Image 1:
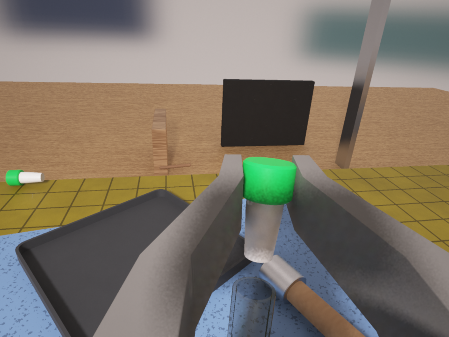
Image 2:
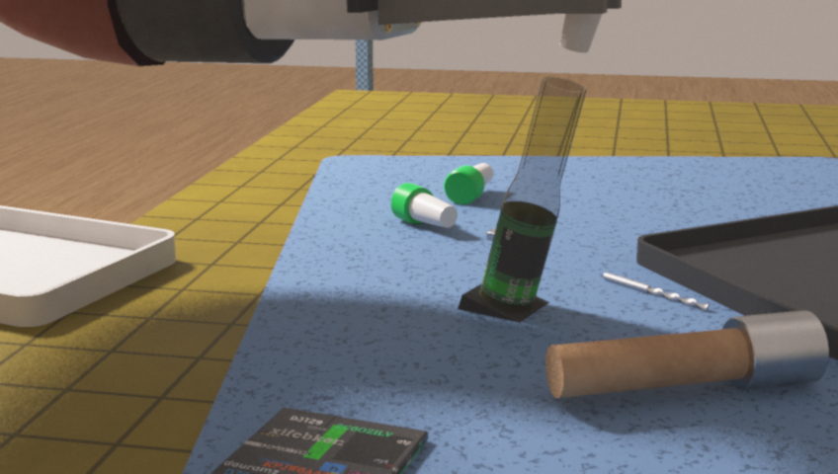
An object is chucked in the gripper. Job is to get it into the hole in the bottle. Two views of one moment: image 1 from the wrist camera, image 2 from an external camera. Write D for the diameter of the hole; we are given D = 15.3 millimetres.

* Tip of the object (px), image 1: (258, 255)
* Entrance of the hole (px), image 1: (254, 288)
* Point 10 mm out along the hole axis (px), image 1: (256, 267)
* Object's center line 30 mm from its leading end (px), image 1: (266, 185)
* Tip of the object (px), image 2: (574, 47)
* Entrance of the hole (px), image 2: (564, 84)
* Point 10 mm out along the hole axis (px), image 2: (570, 60)
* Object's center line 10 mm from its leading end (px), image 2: (580, 23)
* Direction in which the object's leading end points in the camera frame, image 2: [-0.21, 0.89, 0.41]
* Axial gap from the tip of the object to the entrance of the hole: 15.3 mm
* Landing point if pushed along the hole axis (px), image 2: (564, 84)
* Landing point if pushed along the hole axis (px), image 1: (254, 288)
